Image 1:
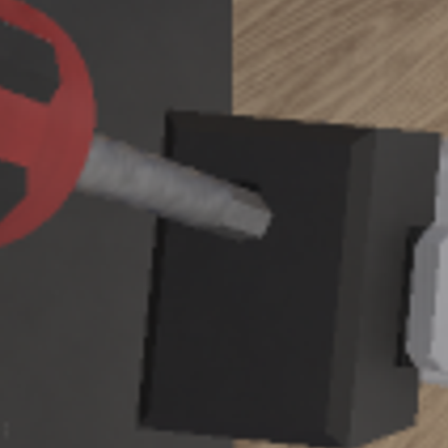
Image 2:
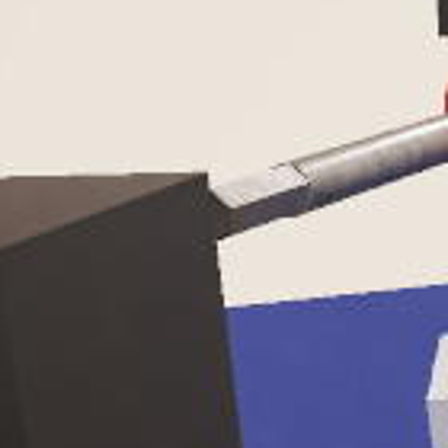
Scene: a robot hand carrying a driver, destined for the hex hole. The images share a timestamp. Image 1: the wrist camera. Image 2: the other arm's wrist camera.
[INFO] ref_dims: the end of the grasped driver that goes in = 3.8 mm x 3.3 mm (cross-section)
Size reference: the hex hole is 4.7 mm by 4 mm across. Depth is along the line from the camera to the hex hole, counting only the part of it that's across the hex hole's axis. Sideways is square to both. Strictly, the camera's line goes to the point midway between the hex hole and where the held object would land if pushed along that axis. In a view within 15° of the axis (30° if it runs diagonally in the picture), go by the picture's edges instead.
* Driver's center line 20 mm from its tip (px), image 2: (353, 168)
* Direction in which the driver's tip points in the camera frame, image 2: [-0.30, 0.27, -0.91]
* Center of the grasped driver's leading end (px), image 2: (210, 216)
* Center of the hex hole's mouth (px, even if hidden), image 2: (124, 348)
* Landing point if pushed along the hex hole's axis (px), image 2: (107, 259)
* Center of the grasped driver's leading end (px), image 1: (249, 217)
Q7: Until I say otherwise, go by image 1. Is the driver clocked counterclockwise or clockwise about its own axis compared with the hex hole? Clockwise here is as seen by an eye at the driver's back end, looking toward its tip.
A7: Counterclockwise
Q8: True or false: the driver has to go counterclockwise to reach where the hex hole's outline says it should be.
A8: False.
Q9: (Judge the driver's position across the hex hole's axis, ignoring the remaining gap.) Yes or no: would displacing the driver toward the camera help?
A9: No
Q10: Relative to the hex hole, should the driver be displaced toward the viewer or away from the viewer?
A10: Away from the viewer
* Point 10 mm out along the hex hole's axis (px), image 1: (201, 207)
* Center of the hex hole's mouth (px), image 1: (242, 206)
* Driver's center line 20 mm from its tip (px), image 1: (161, 187)
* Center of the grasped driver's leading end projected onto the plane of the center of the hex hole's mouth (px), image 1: (302, 215)
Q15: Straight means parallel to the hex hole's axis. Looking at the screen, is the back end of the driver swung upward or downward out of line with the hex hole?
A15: upward
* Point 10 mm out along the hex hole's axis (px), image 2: (197, 309)
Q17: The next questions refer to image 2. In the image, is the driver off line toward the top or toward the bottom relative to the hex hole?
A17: Toward the top
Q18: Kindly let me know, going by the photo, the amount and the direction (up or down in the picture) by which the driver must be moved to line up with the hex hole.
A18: Down, 5.0 mm
